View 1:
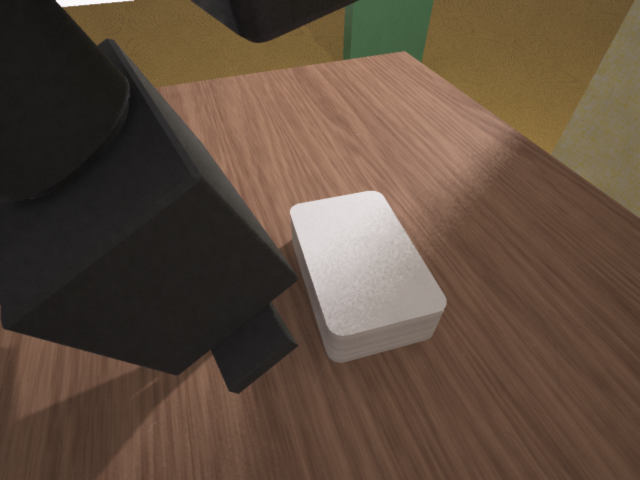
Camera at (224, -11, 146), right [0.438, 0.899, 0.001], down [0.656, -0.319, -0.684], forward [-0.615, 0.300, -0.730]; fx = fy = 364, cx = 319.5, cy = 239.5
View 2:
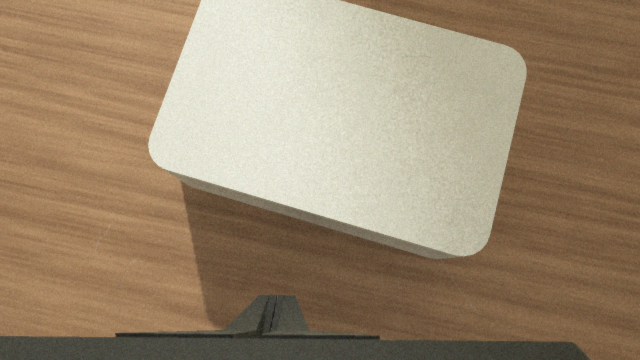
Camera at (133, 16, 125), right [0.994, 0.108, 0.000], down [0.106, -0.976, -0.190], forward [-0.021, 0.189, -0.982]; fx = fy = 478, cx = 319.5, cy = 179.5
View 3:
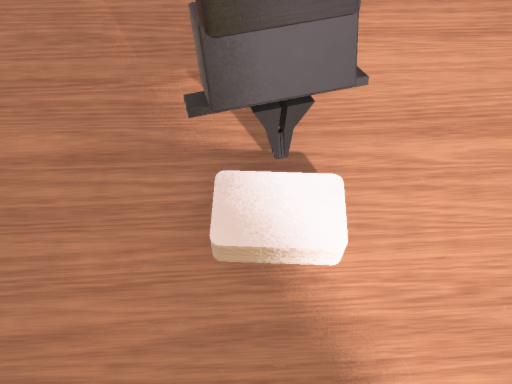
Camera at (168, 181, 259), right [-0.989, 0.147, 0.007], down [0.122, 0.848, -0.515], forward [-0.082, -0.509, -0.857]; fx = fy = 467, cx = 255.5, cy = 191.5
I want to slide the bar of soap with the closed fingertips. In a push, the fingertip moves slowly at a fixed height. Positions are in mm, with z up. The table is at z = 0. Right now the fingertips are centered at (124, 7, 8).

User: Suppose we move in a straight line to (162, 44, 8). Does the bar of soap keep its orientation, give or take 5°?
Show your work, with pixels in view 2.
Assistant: The push goes from (277, 306) to (448, 174).
In view 2, it goes mostly right.
The center of mass is at (338, 121).
The push's line passes below the center of mass.
Pushing right, below the center of mass, turns it counterclockwise.
Answer: No.
